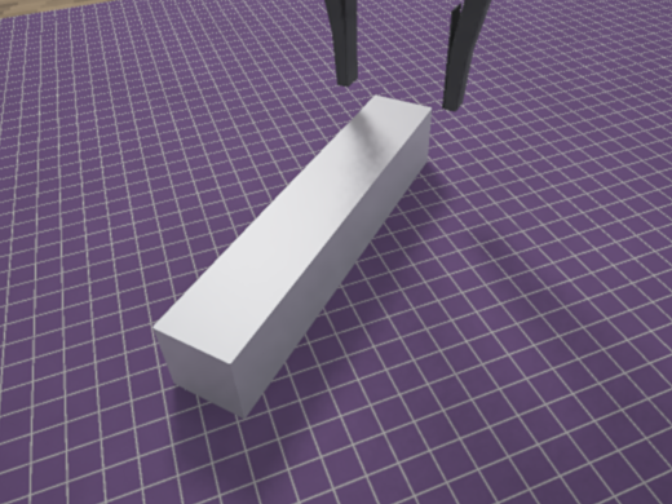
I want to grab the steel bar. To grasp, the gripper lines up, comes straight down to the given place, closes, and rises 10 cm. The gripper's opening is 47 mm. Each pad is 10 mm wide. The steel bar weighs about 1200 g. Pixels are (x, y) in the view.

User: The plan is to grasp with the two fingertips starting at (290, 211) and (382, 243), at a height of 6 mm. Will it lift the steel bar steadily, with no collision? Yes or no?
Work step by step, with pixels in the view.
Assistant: Way in: clear.
The fingers overlap it by 25 mm from their tips.
Width at the pads: 30 mm
Once gripped, the pads press on it head-on.
Weight: about 1200 g
Center of mass: (323, 223), 10 mm horizontally from the middle of where it's gripped
The pads can hold that.
Answer: Yes
